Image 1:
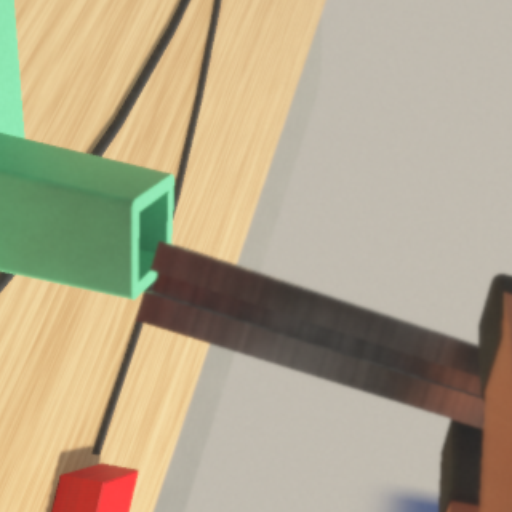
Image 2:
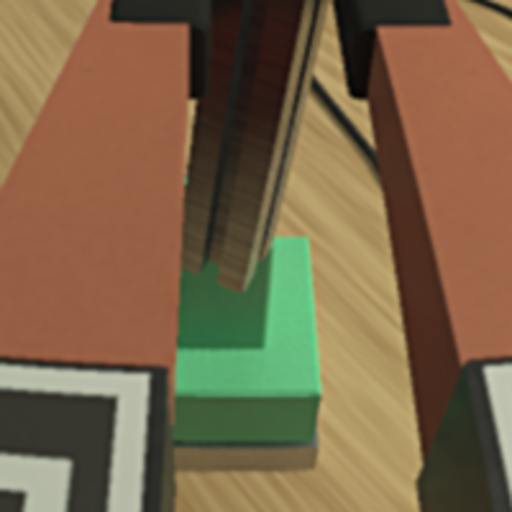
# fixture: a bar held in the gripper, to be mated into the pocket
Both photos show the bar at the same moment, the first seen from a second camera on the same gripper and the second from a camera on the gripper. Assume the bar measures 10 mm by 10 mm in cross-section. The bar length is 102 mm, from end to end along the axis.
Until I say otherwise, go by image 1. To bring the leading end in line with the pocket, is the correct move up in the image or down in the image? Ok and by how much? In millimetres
6 mm up
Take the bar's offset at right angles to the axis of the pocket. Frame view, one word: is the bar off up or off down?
down
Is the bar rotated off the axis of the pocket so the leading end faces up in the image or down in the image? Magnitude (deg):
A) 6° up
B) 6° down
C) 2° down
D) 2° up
A
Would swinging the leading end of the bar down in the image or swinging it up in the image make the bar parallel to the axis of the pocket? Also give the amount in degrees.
6° down
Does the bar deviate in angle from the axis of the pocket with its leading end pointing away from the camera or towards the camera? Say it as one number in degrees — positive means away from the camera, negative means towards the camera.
-1
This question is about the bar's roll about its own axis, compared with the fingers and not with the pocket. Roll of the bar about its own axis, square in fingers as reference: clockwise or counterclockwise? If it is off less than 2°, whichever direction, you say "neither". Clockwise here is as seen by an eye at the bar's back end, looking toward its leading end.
clockwise
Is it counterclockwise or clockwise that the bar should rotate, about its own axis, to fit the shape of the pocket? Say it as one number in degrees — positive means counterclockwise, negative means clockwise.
25
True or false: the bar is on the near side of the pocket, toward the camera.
True
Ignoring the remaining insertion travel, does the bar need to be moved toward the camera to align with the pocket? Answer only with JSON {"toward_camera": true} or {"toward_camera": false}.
{"toward_camera": false}
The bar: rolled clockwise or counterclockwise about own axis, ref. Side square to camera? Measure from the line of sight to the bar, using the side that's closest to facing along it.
counterclockwise
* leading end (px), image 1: [160, 281]
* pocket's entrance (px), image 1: [153, 235]
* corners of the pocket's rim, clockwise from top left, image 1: [138, 212], [168, 190], [166, 255], [138, 282]
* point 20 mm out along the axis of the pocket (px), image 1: [293, 267]
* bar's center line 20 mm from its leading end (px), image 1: [313, 331]
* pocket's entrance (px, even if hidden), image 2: [225, 211]
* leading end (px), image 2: [224, 253]
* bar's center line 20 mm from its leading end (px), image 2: [243, 152]
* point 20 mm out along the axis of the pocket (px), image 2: [227, 112]
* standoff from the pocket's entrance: 6 mm
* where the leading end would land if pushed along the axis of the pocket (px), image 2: [223, 281]
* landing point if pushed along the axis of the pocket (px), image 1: [110, 270]
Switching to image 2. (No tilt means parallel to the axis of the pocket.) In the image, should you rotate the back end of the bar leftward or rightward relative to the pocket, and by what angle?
Leftward, 6°
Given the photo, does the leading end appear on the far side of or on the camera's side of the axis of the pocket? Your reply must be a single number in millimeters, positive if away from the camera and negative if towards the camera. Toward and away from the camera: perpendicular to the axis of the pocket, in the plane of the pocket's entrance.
-14
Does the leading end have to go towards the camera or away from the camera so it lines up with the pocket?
away
